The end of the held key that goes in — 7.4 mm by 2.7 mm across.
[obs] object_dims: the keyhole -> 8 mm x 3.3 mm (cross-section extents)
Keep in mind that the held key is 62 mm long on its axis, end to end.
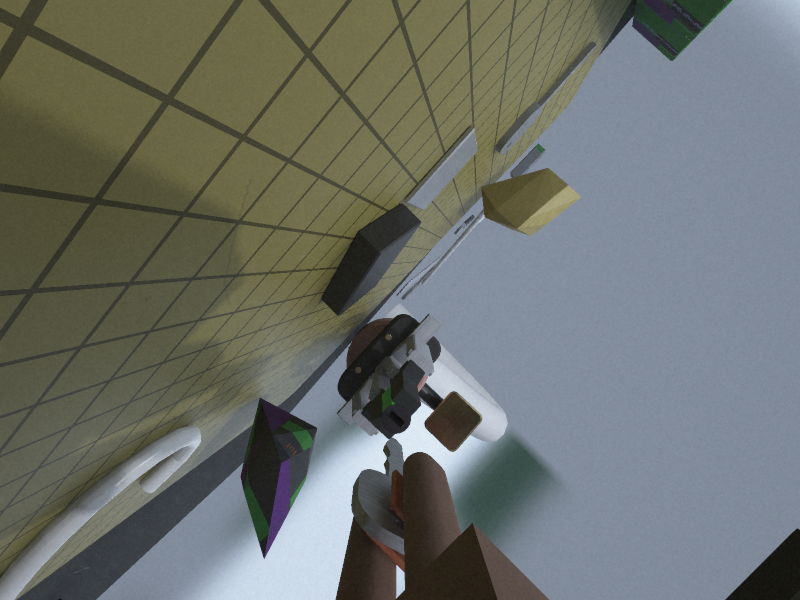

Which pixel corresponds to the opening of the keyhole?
(396, 418)

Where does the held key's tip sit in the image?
(391, 440)

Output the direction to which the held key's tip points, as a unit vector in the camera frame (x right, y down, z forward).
[-0.05, -0.10, 0.99]

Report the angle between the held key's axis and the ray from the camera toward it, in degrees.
24 degrees

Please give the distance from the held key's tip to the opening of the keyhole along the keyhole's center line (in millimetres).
19.2 mm

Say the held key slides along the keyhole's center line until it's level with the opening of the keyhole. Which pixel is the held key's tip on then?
(390, 426)

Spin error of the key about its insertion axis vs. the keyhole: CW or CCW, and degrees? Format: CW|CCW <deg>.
CCW 12

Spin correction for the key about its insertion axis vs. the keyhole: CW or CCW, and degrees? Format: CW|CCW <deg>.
CW 12

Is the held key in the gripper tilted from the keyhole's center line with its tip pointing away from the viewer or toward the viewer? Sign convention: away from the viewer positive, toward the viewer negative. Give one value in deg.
-5

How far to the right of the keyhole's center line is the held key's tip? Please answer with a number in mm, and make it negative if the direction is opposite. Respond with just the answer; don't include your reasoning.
-2.8

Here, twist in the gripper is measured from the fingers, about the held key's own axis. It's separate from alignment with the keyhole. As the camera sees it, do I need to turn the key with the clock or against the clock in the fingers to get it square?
with

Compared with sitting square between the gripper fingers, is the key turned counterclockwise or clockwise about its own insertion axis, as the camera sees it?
Counterclockwise

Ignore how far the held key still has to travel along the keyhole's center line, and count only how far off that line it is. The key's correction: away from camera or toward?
Toward the camera.

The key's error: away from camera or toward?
Away from the camera.

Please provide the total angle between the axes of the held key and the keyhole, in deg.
5 degrees
